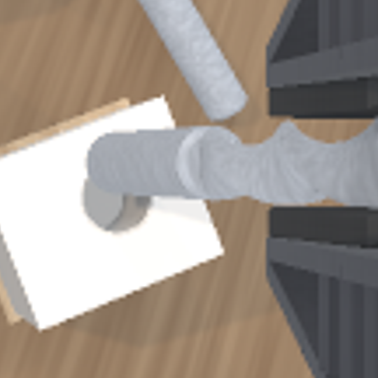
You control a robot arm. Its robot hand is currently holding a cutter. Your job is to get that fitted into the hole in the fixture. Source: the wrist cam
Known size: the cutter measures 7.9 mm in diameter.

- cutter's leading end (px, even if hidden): [114, 162]
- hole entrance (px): [117, 198]
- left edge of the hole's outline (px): [83, 198]
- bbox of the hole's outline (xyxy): [83, 164, 150, 232]
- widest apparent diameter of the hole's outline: 67 px
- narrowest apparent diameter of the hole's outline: 66 px
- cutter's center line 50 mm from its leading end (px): [259, 163]
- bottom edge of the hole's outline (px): [117, 232]
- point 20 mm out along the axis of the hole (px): [146, 198]
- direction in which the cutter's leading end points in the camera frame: [-0.37, 0.00, 0.93]
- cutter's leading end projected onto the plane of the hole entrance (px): [105, 163]
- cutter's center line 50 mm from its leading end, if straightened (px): [203, 152]
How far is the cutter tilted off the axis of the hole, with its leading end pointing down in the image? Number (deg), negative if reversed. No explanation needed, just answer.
-1
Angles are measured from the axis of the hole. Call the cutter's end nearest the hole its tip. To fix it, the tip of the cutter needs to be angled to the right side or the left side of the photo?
It needs to be angled to the right side.
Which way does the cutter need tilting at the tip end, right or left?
Right
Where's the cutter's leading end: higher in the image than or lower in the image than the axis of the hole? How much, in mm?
higher, 5 mm
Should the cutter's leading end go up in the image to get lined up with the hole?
no
